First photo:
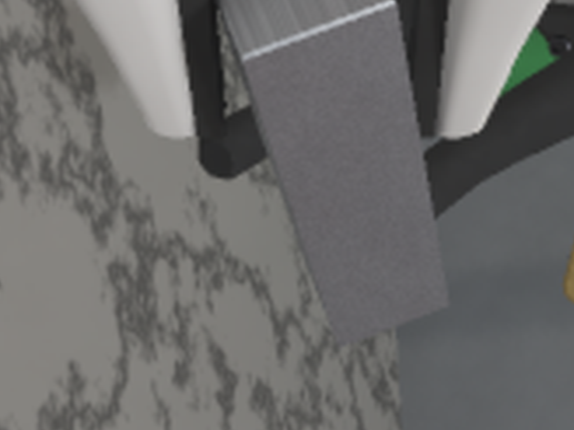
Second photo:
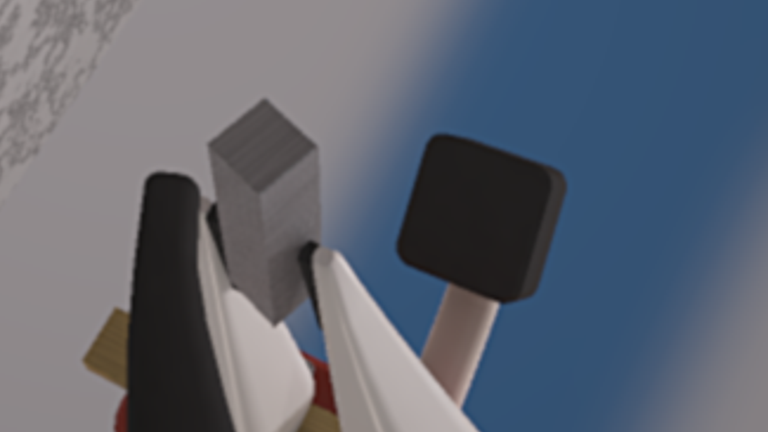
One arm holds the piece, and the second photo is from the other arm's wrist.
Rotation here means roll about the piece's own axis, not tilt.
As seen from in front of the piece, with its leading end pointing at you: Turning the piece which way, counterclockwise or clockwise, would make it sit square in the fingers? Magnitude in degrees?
Counterclockwise, 19 degrees
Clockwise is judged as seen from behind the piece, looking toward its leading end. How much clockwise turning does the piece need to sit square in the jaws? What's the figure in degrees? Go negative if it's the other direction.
19
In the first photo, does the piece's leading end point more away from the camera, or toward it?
Away
